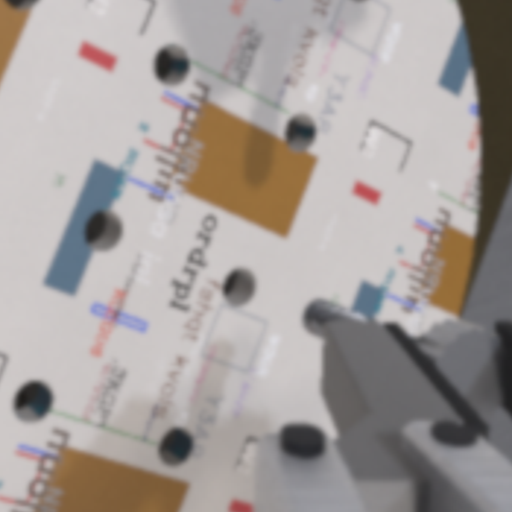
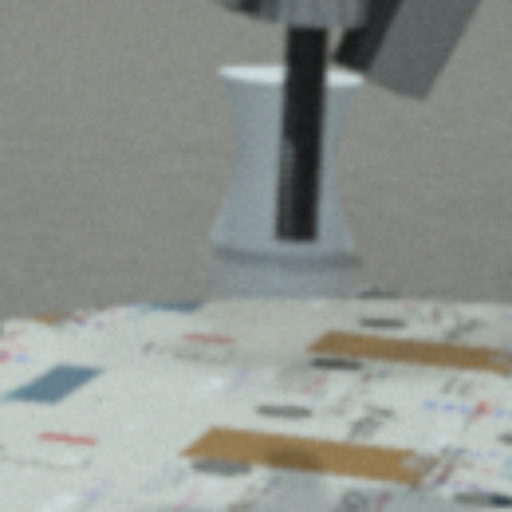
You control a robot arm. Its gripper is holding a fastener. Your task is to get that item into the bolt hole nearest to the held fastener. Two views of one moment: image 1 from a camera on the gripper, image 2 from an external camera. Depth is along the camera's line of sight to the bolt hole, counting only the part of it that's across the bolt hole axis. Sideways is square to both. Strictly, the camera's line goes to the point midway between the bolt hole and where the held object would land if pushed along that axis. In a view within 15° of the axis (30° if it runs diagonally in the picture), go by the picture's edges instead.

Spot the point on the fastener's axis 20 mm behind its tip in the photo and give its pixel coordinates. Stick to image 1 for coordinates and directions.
(407, 354)
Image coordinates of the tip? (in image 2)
(295, 241)
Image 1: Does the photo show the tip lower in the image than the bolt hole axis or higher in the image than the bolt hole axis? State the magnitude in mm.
0.6 mm higher
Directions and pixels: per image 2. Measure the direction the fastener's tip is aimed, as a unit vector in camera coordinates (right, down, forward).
[-0.06, 0.99, 0.09]
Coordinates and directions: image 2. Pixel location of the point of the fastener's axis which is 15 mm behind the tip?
(302, 118)
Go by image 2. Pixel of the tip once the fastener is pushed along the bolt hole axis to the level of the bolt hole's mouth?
(285, 413)
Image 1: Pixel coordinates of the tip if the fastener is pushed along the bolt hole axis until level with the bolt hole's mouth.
(239, 283)
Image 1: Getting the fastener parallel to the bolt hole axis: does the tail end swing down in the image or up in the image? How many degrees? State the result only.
0 degrees
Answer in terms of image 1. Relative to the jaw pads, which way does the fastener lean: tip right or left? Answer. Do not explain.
left
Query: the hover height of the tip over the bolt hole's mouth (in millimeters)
21.2
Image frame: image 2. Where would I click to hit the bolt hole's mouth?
(283, 411)
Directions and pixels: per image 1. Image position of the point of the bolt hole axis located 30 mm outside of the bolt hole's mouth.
(352, 335)
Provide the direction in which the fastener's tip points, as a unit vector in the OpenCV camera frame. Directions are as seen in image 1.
[-0.42, -0.09, 0.90]
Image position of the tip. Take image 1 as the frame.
(315, 315)
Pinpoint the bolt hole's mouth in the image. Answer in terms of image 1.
(239, 287)
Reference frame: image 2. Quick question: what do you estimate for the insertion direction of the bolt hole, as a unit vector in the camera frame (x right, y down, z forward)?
[-0.06, 0.99, 0.09]
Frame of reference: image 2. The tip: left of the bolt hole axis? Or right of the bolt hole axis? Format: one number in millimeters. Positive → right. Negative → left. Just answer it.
+0.1
